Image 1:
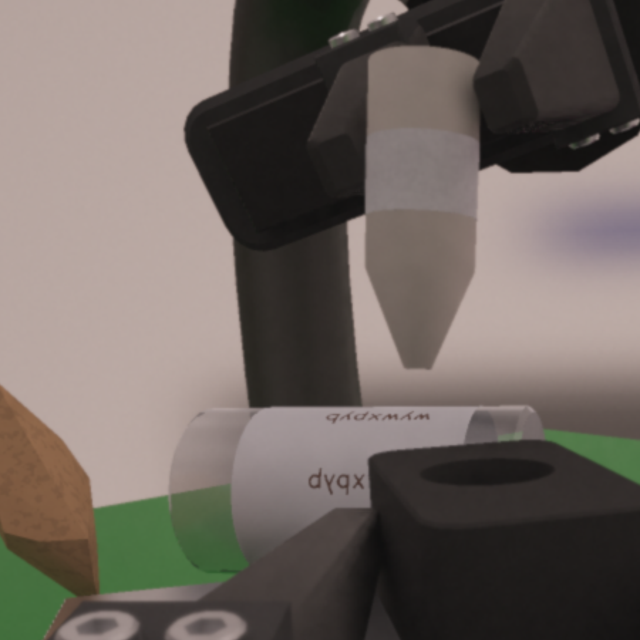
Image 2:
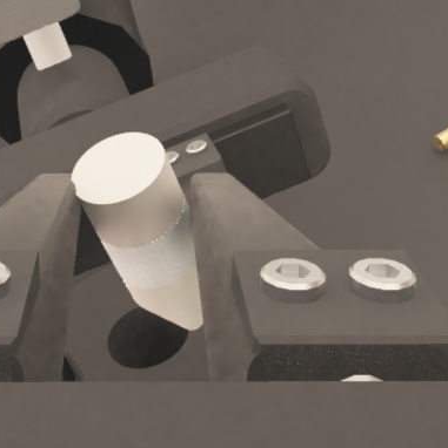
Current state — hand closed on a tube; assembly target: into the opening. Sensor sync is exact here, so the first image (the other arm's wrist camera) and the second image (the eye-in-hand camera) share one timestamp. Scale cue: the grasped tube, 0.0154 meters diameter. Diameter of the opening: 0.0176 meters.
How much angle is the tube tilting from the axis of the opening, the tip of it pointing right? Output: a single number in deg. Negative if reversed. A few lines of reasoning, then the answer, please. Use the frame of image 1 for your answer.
Tip at (417, 369)
30 mm back along its center line: (423, 150)
If it were straight, that would be at (406, 146)
The difference has a component of 16.3 px right
At about 7.37 px/mm, that's 16.3 / 7.37 = 2.2 mm
Its back end leans asin(2.2 / 30) = 4° that way, so its tip points left
So: -4
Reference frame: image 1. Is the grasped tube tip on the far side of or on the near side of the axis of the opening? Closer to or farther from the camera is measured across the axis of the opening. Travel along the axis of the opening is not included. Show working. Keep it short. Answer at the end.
Image 1: tip at (417, 369), opening at (487, 471)
Image 2: tip at (193, 321), opening at (147, 334)
Let g be the gap along the axis, d the offset away from image 1's camera, and s the offset to the right in image 1
s ≈ -8.7 mm
In image 1 it looks 14.7 mm out along the axis: 0.98 g + 0.2 d + 0.01 s = 14.7
In image 2 it looks -1.1 mm out along the axis: 0.71 g - 0.7 d = -1.1
Solving: g = 12.2 mm, d = 14.0 mm
So: Far side
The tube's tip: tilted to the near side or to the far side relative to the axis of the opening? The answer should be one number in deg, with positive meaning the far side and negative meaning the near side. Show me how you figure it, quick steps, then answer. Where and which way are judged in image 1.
If it were straight, the tube would be seen about 84° from end-on
It's seen about 90° from end-on
Its back end leans 90 - 84 = 6° to the far side, so its tip points to the near side
So: -6
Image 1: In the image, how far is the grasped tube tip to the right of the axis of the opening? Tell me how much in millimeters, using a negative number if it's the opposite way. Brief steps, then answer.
Tip at (417, 369), opening at (487, 471)
Gap along the axis ≈ 12.2 mm
Pushed straight in, it lands at (422, 454)
Its miss has a component of 64.0 px left
Scale that way ≈ 7.36 px/mm
Offset = 64.0 / 7.36 = 8.7 mm
So: -8.7
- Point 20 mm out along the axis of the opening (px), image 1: (481, 315)
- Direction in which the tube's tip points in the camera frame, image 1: [-0.03, 1.00, 0.09]
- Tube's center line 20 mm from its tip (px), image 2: (160, 253)
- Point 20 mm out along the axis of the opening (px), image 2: (118, 265)
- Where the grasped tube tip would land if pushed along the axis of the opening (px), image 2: (209, 364)
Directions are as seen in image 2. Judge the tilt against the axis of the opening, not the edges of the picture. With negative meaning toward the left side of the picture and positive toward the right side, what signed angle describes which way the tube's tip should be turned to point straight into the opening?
-4°
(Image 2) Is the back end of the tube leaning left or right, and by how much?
Left, 4°
